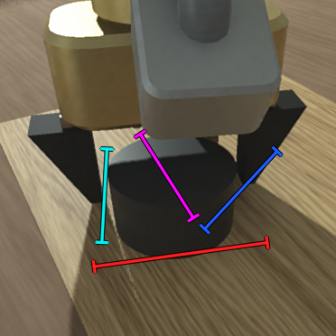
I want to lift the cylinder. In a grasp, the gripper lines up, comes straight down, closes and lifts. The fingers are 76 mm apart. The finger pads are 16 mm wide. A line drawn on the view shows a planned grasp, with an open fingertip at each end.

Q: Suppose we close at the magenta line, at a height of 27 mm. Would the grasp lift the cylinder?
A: Yes
